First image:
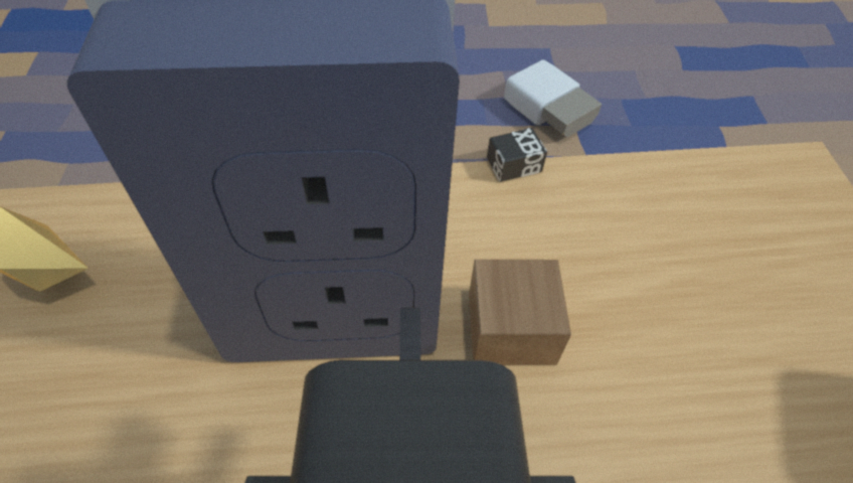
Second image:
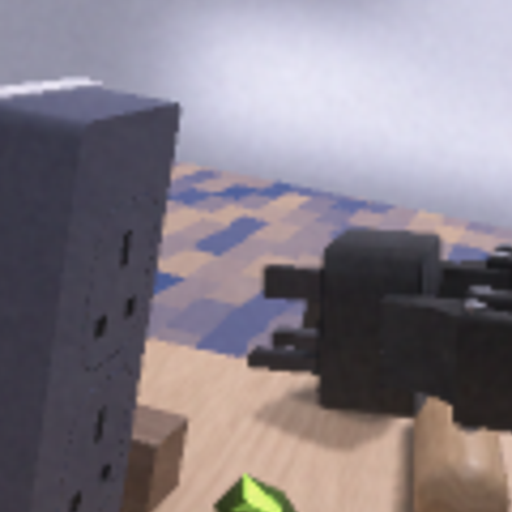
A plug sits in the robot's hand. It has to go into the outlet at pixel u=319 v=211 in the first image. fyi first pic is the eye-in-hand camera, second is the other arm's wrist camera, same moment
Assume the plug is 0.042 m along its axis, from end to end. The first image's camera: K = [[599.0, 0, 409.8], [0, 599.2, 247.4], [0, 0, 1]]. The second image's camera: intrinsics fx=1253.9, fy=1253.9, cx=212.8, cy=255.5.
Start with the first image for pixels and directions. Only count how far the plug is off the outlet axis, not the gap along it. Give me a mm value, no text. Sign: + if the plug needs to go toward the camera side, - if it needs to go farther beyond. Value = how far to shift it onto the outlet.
4
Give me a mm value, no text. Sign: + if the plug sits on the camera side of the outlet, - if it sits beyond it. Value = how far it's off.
-4
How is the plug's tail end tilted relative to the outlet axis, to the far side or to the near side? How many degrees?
Near side, 8°
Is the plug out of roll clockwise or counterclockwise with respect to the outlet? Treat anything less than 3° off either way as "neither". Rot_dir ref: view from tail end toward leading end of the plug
neither
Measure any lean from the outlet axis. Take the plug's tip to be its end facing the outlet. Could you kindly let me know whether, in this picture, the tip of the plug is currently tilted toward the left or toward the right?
The tip is tilted toward the right.
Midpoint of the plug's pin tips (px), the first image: [410, 339]
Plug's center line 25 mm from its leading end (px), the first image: [410, 451]
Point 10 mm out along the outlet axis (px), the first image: [317, 245]
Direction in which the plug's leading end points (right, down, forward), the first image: [0.00, -0.72, 0.70]
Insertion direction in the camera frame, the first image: [-0.05, -0.81, 0.59]
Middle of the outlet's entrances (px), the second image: [121, 279]
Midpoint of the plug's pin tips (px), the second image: [263, 309]
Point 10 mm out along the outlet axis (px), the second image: [160, 288]
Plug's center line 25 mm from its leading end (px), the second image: [361, 318]
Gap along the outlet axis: 32 mm
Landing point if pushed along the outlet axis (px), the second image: [143, 282]
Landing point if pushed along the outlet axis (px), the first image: [404, 221]
